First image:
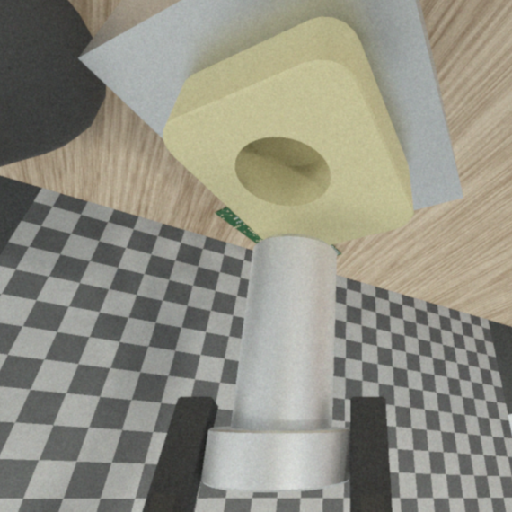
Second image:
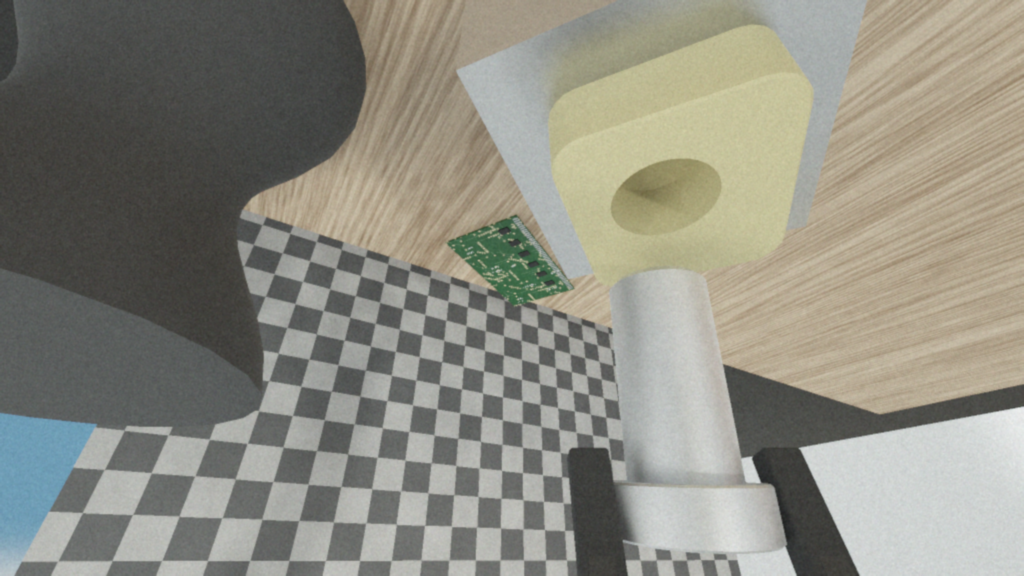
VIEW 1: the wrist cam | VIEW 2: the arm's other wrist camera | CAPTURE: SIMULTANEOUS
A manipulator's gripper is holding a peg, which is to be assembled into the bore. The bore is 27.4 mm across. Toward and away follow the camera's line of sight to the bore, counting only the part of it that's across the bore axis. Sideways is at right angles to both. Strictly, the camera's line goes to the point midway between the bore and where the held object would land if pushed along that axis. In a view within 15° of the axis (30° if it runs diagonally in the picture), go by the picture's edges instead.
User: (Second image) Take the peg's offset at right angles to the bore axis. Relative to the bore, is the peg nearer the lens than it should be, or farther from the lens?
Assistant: Farther
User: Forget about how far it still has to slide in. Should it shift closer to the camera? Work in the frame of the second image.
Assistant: Yes
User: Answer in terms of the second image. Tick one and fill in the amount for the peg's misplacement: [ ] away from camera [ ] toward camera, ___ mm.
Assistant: Away from camera, 20.3 mm
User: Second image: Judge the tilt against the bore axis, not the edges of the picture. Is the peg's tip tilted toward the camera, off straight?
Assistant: Yes.
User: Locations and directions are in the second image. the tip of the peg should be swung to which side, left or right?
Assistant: left
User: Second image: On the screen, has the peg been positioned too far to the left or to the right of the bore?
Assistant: It has been positioned too far to the left.
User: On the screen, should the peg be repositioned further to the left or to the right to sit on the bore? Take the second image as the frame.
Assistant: It should be repositioned further to the right.
